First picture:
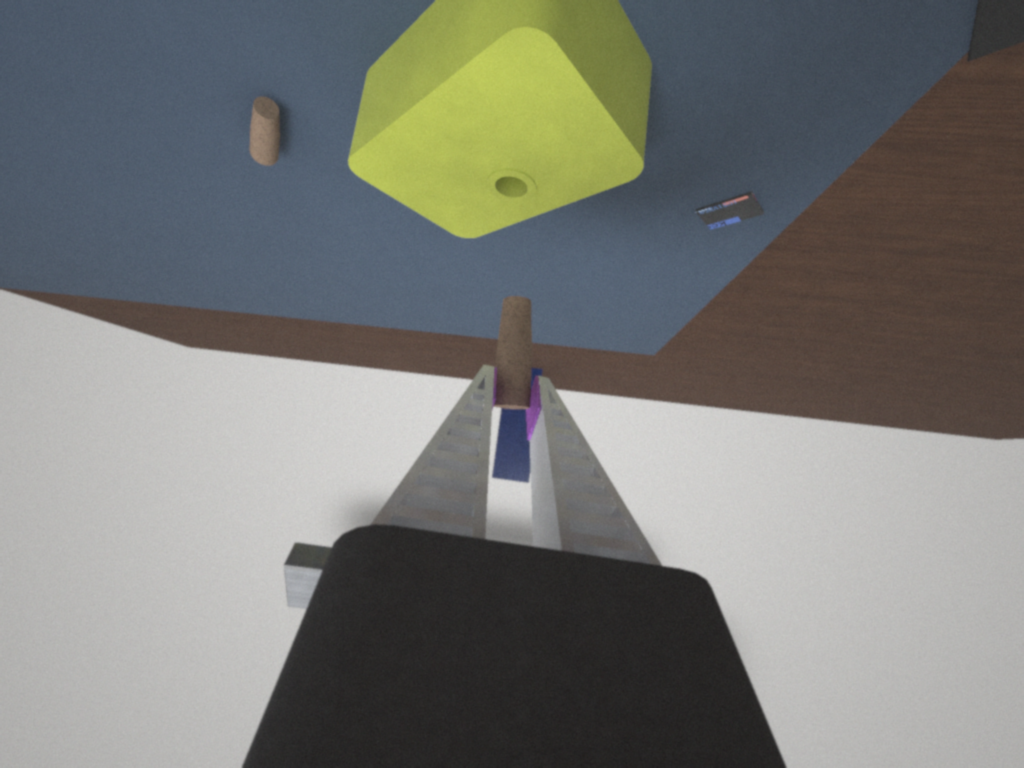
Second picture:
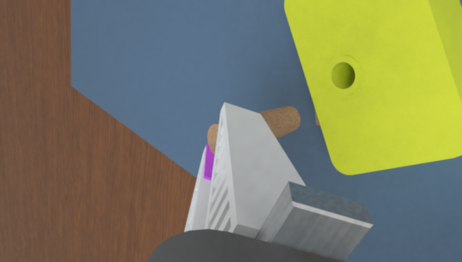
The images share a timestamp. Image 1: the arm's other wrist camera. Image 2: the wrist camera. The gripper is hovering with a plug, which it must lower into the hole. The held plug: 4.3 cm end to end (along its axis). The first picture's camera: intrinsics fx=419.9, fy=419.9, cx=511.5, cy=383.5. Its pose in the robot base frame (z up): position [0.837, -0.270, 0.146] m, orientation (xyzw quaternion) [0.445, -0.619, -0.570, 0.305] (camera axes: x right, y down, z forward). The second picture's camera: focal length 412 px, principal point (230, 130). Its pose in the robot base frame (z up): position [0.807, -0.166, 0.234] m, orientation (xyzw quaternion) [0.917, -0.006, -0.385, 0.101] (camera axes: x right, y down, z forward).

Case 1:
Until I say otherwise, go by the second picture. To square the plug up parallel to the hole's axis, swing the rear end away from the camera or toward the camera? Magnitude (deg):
3.4 degrees toward
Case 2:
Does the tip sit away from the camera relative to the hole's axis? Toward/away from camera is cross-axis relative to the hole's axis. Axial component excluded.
no
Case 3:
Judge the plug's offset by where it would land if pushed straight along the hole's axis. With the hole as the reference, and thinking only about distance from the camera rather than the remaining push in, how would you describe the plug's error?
Closer to the camera than the target
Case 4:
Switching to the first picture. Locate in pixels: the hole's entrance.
(511, 187)
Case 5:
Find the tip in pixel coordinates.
(517, 301)
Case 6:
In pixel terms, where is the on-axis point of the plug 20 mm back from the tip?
(514, 349)
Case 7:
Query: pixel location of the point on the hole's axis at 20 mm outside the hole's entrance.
(505, 227)
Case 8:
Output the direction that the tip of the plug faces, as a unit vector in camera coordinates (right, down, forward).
[0.06, -0.99, 0.14]
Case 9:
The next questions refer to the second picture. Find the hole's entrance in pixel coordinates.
(342, 75)
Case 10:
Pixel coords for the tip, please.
(290, 118)
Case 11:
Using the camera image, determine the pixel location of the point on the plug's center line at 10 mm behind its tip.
(276, 123)
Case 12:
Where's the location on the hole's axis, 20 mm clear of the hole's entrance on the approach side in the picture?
(323, 79)
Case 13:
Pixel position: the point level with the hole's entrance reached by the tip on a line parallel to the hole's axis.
(353, 100)
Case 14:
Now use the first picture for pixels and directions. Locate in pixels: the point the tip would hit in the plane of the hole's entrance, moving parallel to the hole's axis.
(534, 173)
